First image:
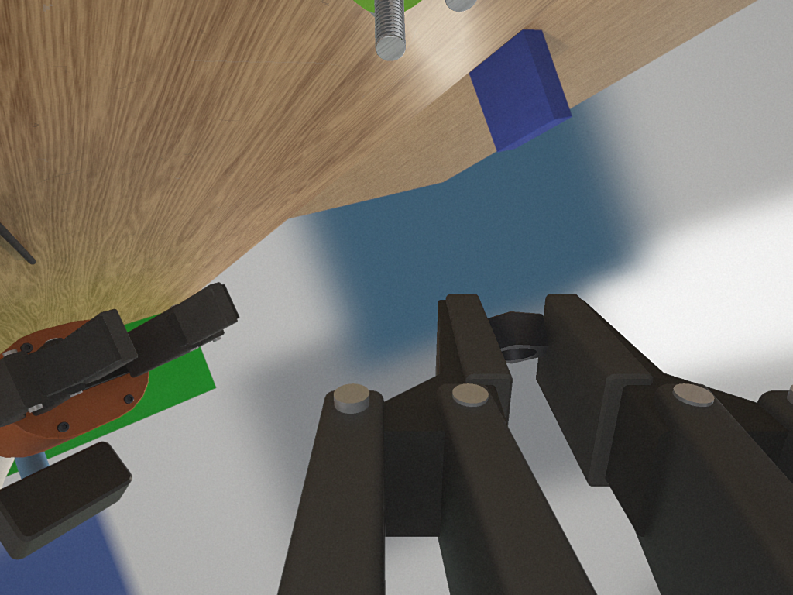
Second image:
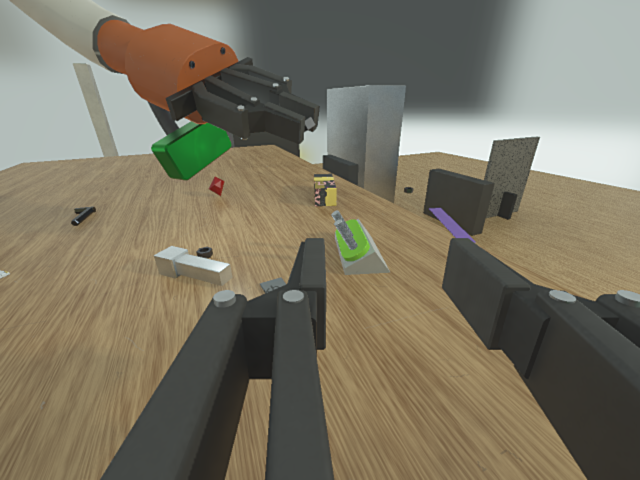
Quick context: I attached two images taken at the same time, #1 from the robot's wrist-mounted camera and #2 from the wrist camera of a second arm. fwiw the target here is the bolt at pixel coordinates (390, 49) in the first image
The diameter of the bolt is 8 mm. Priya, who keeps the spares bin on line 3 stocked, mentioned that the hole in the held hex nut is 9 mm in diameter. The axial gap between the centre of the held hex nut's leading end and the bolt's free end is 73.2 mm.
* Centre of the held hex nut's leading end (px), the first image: [509, 322]
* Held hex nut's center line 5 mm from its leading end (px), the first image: [512, 346]
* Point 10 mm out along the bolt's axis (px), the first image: [391, 78]
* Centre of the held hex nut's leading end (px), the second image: [308, 129]
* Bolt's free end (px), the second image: [337, 221]
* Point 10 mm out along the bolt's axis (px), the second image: [331, 212]
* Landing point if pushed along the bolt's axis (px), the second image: [352, 205]
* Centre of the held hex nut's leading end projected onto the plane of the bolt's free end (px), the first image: [477, 59]
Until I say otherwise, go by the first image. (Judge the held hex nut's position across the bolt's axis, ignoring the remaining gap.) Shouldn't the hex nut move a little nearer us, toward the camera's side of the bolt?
Yes
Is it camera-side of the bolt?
No.
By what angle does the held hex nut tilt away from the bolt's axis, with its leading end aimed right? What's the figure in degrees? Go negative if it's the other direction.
-2
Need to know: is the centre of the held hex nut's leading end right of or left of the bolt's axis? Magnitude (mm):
22 mm right
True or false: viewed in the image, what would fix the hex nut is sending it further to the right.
False
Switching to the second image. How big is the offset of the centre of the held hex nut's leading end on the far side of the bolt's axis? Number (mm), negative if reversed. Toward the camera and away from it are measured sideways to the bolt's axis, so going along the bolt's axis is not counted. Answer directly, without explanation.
14
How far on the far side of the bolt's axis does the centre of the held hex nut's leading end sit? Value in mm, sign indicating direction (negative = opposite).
14
